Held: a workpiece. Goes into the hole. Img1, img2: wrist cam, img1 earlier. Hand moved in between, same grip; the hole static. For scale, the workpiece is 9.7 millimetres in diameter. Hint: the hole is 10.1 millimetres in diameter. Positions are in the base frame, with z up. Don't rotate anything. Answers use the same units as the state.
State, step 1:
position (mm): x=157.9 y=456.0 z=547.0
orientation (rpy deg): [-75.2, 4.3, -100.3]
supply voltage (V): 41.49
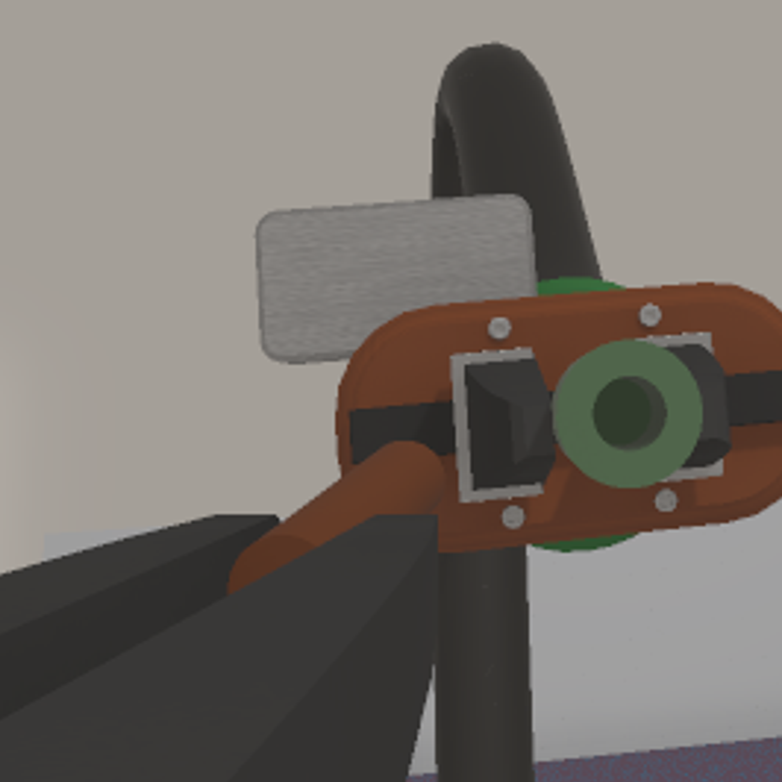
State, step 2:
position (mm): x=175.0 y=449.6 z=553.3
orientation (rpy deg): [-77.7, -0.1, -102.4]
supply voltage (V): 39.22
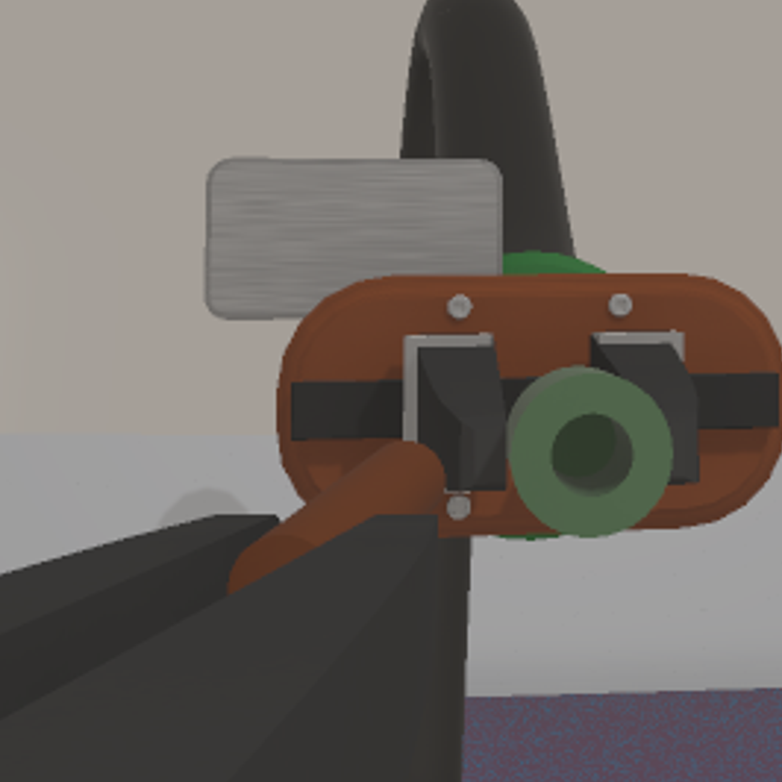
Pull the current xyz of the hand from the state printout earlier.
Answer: x=175.0 y=449.6 z=553.3
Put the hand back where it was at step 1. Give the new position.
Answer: x=157.9 y=456.0 z=547.0
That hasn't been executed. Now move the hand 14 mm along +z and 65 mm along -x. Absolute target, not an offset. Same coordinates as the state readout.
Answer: x=110.0 y=449.6 z=567.3
